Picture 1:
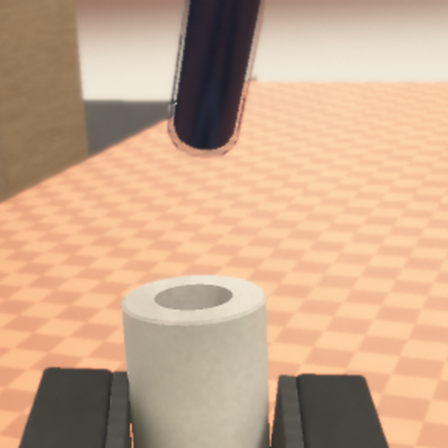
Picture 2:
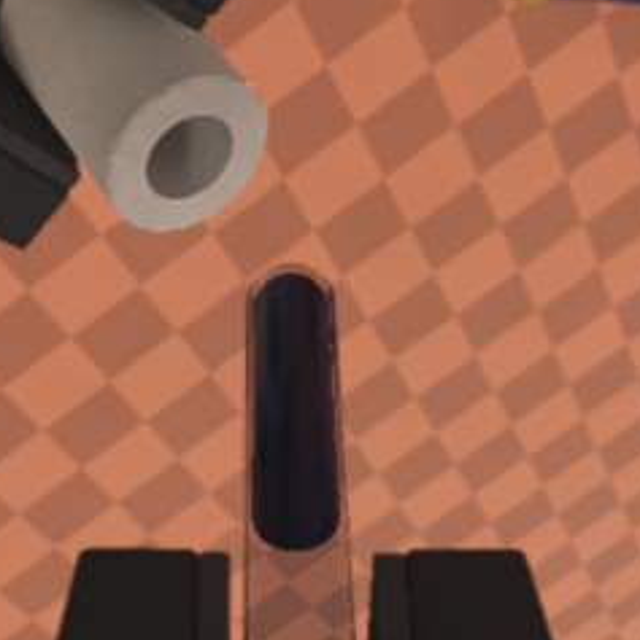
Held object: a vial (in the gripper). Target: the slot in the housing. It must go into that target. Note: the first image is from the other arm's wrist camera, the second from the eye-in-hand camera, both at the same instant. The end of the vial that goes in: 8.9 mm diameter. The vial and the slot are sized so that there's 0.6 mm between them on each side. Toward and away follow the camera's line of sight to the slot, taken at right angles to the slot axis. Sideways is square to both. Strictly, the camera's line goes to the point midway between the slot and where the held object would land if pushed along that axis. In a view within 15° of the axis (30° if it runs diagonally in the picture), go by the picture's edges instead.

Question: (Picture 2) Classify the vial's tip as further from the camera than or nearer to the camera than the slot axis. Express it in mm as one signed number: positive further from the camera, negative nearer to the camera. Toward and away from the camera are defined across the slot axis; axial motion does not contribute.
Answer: 4.4
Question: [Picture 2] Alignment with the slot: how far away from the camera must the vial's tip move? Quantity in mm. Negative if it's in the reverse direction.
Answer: -4.4
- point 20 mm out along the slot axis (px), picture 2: (282, 276)
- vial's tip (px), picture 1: (201, 137)
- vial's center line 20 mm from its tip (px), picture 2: (293, 416)
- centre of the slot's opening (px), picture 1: (193, 296)
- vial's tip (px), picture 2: (290, 298)
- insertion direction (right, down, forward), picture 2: [-0.45, -0.73, 0.52]
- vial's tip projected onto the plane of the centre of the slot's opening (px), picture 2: (203, 186)
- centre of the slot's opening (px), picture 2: (189, 158)
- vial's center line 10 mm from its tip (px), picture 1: (214, 66)
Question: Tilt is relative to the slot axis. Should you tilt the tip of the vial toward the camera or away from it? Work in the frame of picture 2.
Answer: toward
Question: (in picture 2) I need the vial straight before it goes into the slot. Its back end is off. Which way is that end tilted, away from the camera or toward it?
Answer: Toward the camera.
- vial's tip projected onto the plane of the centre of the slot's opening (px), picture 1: (208, 286)
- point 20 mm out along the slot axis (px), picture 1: (184, 136)
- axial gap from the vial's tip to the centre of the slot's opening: 19.2 mm
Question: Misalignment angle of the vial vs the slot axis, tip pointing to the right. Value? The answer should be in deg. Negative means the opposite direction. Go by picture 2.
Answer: 18.3
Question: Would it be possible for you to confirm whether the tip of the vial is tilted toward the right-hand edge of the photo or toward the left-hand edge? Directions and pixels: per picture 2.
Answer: It is tilted toward the right-hand edge.
